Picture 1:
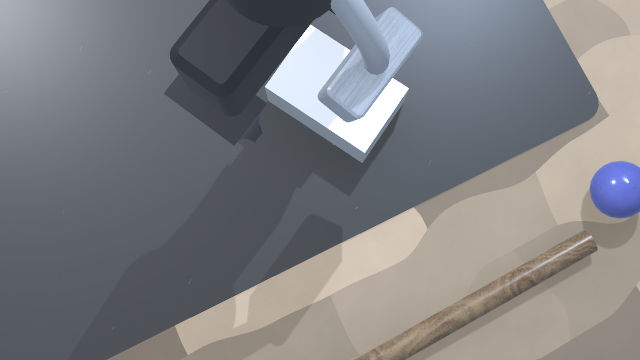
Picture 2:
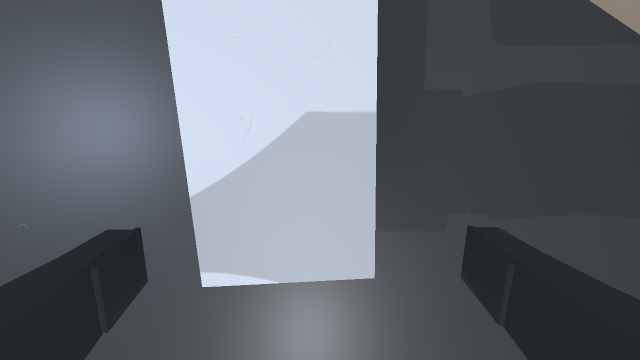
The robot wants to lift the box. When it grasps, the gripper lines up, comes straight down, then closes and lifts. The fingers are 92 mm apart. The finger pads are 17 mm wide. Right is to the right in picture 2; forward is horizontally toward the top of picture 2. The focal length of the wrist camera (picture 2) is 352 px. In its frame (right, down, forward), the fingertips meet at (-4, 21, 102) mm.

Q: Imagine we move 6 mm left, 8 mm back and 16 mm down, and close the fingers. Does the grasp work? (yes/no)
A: yes

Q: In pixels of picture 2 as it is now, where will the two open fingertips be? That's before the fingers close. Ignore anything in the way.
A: (151, 253) and (423, 251)

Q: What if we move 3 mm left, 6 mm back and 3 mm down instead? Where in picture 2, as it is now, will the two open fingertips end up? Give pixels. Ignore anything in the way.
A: (141, 267) and (446, 264)

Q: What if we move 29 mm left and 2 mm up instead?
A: (33, 260) and (366, 256)

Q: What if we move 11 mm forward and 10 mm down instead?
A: (154, 207) and (453, 206)
